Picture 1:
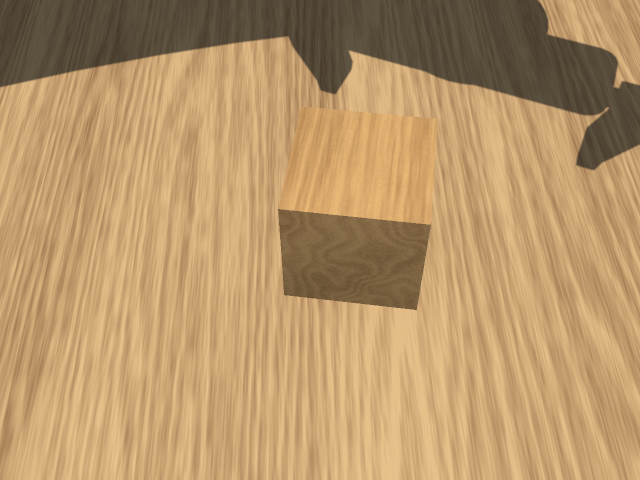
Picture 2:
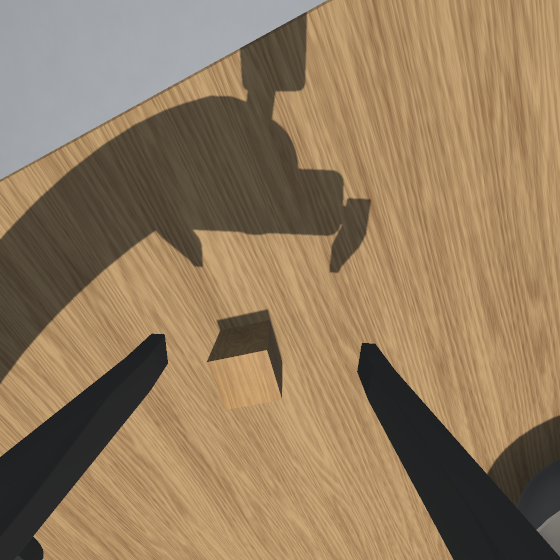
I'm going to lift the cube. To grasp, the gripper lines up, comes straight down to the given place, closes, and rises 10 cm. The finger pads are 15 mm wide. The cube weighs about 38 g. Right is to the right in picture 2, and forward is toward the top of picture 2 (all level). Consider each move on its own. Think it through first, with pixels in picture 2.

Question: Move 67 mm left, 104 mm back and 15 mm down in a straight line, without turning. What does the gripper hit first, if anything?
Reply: Path of the gripper's tip: [262, 353] to [161, 479]
Height above the table: 84 mm to 68 mm
Nothing is in the way.
Answer: Nothing

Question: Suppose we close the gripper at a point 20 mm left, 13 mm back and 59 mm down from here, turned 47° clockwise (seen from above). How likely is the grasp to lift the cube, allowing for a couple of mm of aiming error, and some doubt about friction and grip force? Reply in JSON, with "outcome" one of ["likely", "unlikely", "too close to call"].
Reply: Open fingertips: [192, 270] and [281, 359]
Their height above the table: 24 mm
Way in: a finger hits the cube at [272, 380].
Answer: {"outcome": "unlikely"}
